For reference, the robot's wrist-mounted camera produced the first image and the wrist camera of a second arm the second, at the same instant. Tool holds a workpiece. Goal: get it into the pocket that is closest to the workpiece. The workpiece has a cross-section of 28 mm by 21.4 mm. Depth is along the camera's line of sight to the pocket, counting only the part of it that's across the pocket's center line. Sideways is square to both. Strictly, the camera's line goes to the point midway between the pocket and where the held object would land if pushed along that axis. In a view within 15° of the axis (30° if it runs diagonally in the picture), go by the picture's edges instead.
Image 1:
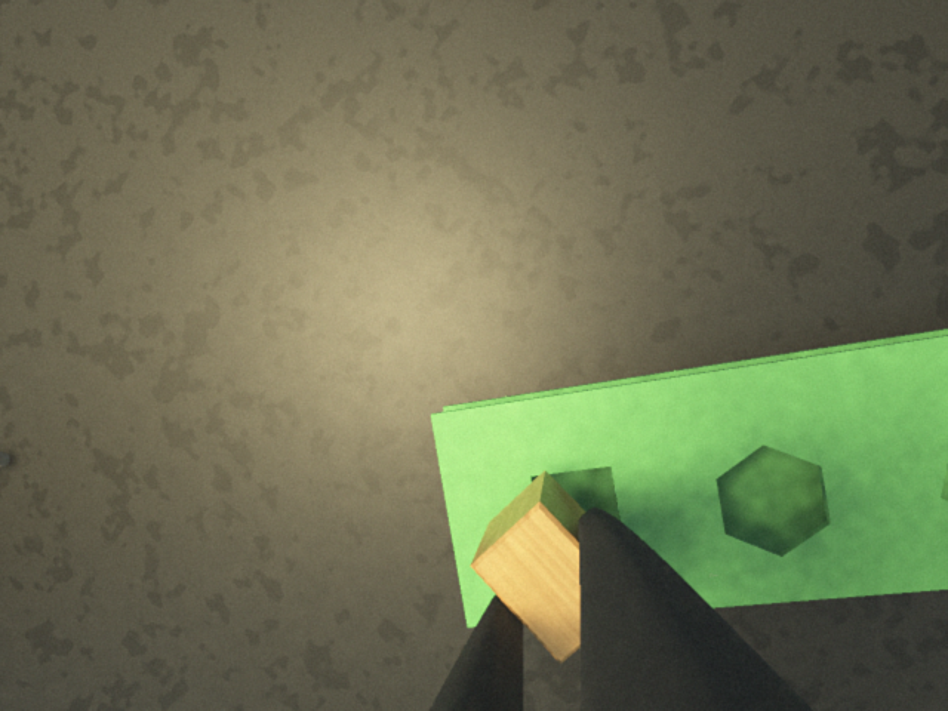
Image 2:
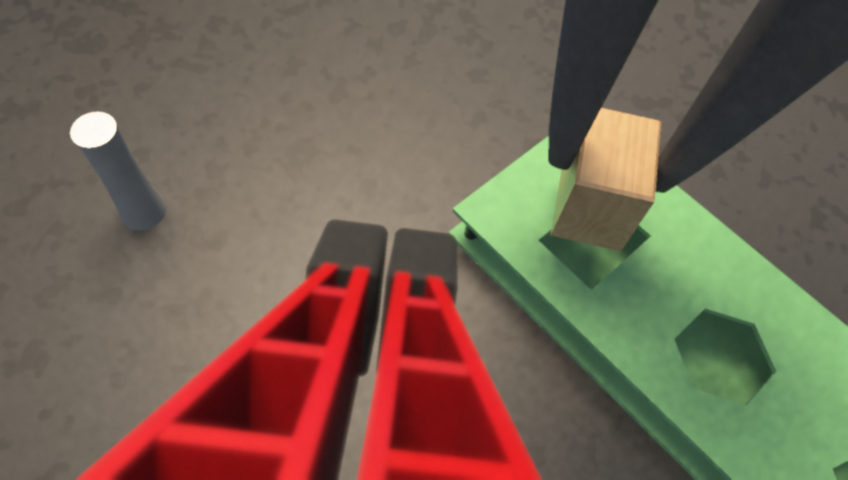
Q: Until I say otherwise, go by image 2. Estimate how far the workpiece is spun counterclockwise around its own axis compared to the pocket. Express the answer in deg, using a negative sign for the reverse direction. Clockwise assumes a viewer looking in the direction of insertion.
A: 35

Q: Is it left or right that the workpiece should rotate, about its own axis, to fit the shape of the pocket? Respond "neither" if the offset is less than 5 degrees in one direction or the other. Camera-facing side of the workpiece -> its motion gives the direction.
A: Left

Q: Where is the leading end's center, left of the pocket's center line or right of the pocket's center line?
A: Left

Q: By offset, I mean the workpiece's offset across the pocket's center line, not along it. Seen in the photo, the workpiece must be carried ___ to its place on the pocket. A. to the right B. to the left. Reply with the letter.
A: A

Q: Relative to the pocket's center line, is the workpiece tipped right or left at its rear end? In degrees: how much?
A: 0 degrees

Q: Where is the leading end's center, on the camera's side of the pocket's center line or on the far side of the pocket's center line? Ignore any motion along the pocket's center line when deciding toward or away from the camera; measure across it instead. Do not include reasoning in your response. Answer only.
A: Far side

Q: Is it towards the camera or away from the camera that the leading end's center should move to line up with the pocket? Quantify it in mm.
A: Towards, 3.1 mm
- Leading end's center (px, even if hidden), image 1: (553, 533)
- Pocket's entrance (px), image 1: (579, 522)
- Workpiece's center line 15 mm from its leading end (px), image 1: (551, 556)
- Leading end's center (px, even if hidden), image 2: (589, 206)
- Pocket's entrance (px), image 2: (595, 238)
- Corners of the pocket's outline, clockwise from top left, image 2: (537, 240), (598, 189), (651, 236), (591, 290)
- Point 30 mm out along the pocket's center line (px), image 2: (624, 187)
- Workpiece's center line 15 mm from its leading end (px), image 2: (604, 179)
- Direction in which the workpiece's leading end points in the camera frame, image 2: [-0.06, 0.47, 0.88]
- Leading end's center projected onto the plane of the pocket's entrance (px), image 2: (581, 221)
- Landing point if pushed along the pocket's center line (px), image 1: (554, 521)
